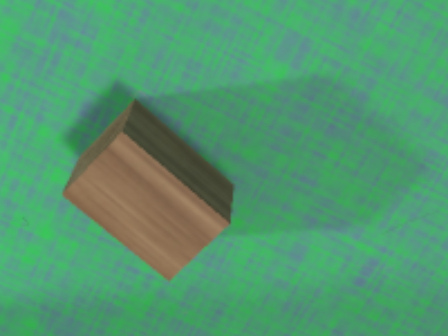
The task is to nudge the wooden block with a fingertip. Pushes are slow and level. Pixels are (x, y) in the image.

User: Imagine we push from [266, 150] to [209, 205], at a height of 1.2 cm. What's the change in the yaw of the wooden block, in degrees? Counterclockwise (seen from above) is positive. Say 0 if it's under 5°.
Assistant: -25
